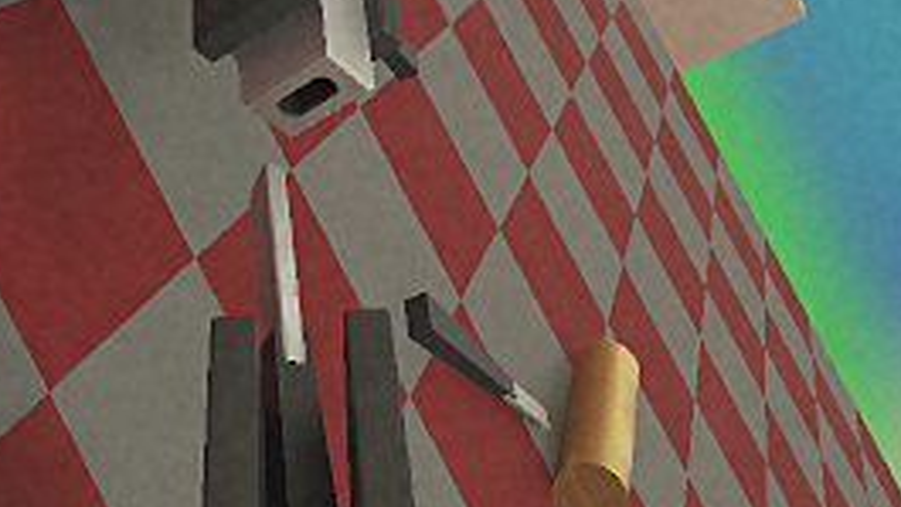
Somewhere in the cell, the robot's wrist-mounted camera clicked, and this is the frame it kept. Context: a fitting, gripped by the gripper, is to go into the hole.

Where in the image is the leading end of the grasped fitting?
[266, 178]
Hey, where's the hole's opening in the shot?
[307, 97]
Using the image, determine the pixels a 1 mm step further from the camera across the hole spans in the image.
8.3
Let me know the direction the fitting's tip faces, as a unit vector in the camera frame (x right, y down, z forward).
[-0.11, -0.66, 0.75]
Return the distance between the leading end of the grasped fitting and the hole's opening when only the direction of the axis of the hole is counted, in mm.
10.0 mm
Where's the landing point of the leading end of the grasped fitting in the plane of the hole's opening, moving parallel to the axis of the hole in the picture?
[261, 83]
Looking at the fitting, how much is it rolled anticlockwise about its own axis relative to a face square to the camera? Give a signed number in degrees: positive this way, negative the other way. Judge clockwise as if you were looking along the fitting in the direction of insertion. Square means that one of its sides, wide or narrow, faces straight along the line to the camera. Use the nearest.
-21
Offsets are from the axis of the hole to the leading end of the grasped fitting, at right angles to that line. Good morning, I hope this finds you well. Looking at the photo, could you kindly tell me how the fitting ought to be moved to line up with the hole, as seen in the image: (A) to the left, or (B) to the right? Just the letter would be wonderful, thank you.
B
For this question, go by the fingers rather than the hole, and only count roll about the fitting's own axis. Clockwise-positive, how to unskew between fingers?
-20°
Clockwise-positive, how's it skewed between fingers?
+20°
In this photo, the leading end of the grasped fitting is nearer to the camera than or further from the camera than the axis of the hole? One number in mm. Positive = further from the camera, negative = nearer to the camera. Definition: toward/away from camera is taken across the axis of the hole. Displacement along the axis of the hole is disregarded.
-2.1
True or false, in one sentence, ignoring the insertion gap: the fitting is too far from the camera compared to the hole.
False, it is not too far from the camera.
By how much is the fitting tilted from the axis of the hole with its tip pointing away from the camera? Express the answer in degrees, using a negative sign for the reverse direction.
-2
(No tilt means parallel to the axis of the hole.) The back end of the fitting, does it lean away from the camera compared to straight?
Yes
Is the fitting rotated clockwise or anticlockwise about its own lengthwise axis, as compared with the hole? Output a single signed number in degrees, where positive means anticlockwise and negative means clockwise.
33
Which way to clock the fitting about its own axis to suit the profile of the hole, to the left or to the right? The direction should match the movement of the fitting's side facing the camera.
Right
